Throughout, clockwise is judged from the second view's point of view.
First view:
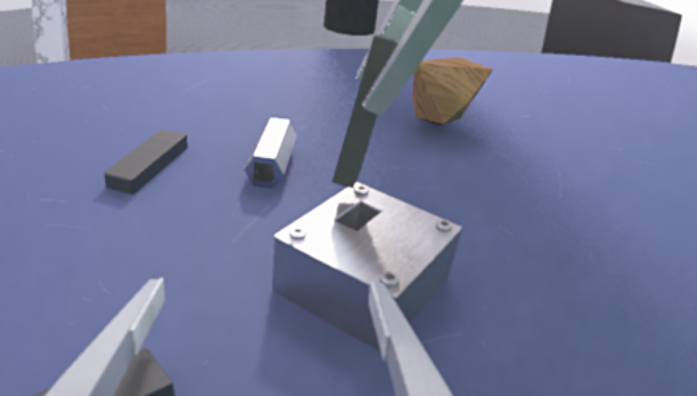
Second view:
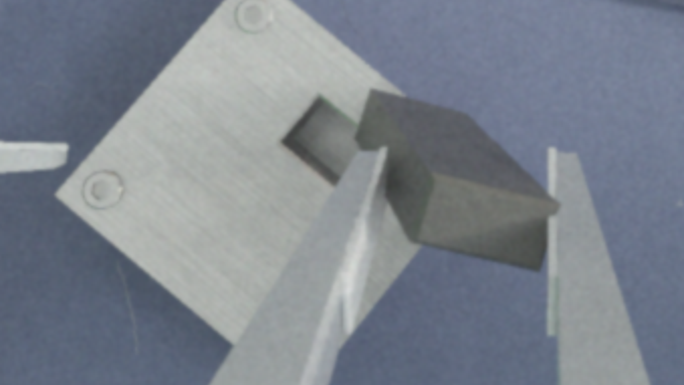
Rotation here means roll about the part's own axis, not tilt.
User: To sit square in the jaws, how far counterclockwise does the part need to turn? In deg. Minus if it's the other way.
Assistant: +17.3
